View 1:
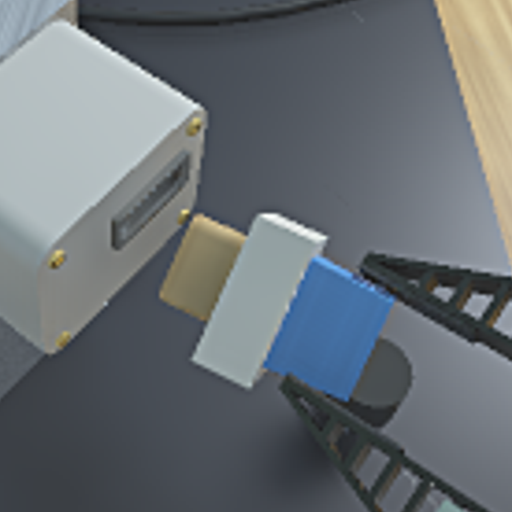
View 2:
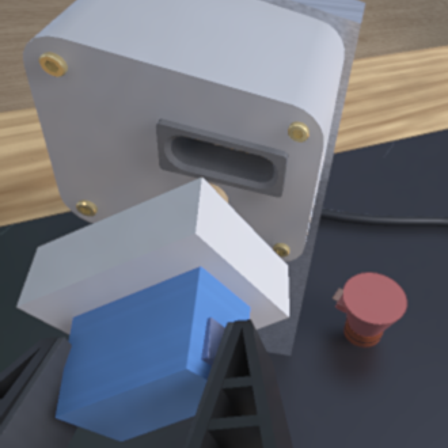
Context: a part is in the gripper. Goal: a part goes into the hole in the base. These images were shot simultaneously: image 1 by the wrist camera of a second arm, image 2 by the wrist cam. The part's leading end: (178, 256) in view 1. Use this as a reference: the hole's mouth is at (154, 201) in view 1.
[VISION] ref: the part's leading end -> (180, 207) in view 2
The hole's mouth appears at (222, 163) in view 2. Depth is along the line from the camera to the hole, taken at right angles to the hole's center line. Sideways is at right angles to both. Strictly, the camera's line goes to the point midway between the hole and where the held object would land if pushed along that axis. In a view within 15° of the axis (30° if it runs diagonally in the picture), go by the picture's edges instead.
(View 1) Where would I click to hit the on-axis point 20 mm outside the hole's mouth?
(226, 251)
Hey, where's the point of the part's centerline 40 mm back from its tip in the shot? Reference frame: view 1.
(349, 337)
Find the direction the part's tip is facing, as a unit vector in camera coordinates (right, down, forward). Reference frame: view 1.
[-0.87, -0.40, 0.28]
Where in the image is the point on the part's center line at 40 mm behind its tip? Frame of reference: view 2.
(155, 379)
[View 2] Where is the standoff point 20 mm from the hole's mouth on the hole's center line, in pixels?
(195, 225)
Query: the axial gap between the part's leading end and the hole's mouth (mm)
11 mm
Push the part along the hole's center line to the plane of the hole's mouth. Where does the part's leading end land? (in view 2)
(196, 174)
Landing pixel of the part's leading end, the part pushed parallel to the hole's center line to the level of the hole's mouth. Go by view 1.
(138, 228)
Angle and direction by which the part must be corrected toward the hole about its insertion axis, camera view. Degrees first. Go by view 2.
38° clockwise
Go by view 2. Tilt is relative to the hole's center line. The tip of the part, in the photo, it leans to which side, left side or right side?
left
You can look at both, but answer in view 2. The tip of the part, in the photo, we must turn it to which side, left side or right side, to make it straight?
right
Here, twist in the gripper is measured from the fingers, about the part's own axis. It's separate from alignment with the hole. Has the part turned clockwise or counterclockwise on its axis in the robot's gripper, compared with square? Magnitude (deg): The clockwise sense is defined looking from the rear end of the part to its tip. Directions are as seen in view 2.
Counterclockwise, 14°
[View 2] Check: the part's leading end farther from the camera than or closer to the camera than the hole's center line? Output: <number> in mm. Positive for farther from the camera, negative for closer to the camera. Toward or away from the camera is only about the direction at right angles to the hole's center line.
6
